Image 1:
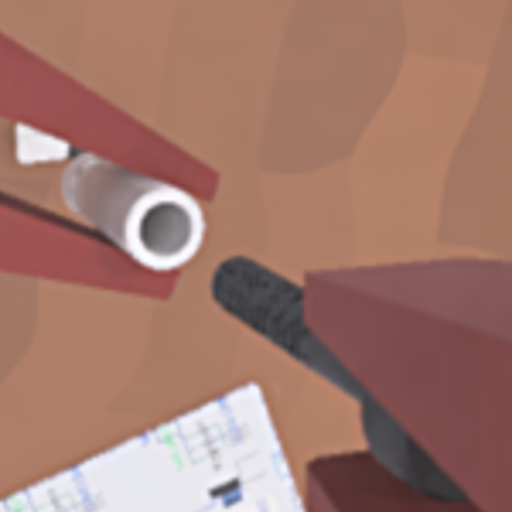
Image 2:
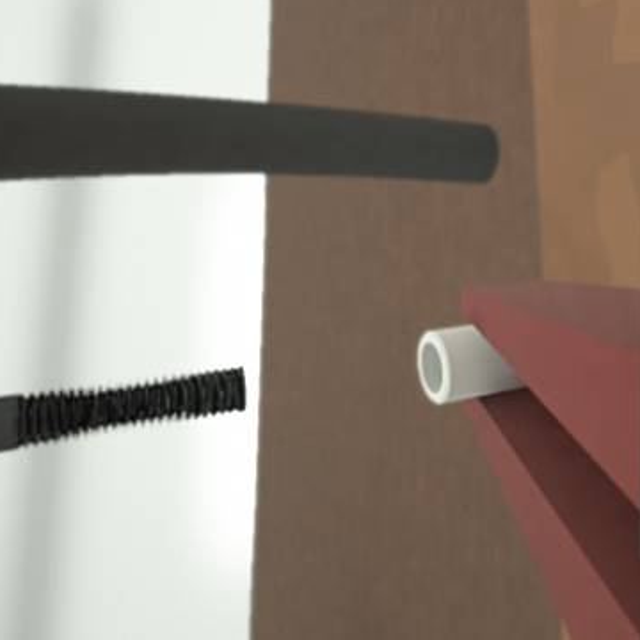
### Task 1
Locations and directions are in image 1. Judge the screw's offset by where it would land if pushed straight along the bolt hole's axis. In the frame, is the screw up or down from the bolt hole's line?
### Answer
It's down from the line in the frame.

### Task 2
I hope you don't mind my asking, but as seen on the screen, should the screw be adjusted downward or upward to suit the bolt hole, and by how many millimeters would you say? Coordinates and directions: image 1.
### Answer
Upward, 1 mm
